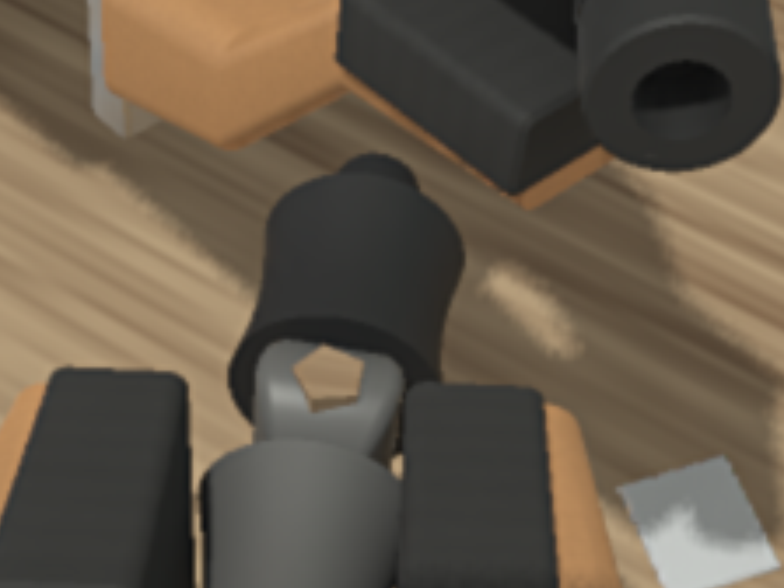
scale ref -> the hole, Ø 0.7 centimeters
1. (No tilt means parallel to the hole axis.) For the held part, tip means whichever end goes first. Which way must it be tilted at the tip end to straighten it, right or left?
left
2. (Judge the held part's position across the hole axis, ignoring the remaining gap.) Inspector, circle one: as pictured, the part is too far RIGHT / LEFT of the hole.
Left
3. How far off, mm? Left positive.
21.5 mm
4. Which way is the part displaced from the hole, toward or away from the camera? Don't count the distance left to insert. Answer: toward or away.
away
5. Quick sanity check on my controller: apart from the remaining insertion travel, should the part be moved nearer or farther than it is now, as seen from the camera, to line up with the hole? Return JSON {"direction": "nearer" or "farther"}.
{"direction": "nearer"}
